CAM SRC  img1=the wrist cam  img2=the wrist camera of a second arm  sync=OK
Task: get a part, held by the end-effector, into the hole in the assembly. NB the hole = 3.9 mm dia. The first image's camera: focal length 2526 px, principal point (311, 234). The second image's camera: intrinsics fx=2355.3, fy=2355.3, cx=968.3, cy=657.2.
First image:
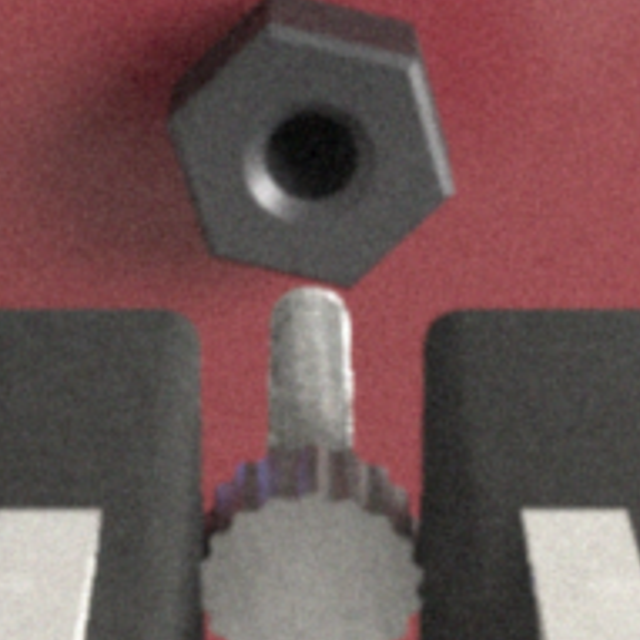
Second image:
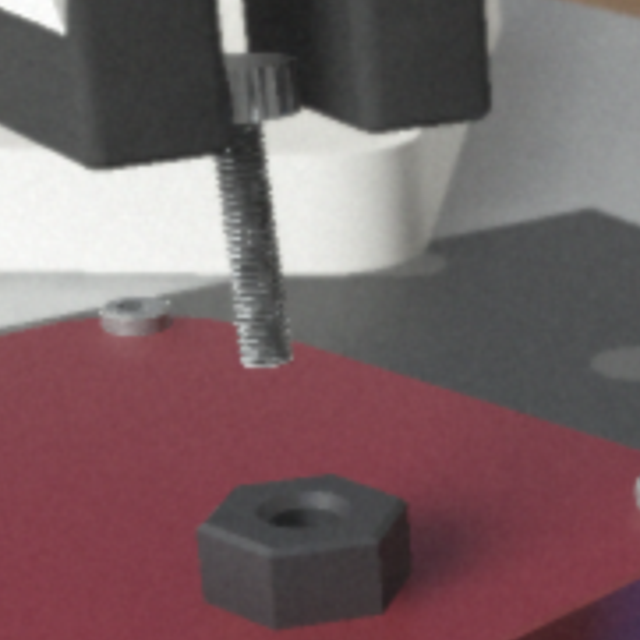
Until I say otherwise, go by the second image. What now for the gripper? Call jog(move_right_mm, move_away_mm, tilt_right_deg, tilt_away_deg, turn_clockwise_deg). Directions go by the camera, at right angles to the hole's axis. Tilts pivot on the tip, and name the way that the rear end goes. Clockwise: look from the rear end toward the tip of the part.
jog(1.2, -2.9, 3, -5, 0)
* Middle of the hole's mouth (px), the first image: (310, 163)
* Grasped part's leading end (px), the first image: (308, 319)
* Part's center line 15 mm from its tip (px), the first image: (309, 559)
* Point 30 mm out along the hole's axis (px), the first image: (310, 544)
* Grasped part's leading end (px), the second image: (268, 361)
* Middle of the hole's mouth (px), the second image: (303, 509)
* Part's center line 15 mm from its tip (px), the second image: (231, 90)
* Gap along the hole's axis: 7.9 mm
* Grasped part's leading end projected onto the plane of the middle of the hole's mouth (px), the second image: (279, 491)
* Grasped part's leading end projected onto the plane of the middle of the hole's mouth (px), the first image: (308, 236)
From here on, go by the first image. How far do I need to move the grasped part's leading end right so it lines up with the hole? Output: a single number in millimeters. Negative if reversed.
0.1
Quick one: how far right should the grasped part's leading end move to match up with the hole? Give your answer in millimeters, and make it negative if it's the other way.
0.1
